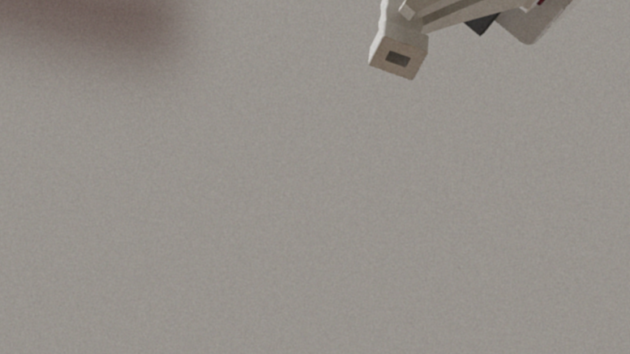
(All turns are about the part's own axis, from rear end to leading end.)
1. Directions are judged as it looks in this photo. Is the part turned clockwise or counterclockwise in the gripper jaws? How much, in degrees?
counterclockwise, 7.2°
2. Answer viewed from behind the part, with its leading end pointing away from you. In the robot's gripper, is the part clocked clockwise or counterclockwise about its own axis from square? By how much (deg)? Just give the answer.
clockwise, 7.2°
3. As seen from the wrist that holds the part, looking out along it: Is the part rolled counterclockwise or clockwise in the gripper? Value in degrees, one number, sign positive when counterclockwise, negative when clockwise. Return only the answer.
-7.2
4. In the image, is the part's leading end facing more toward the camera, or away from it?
toward
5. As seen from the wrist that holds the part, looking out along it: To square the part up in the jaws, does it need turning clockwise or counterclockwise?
counterclockwise
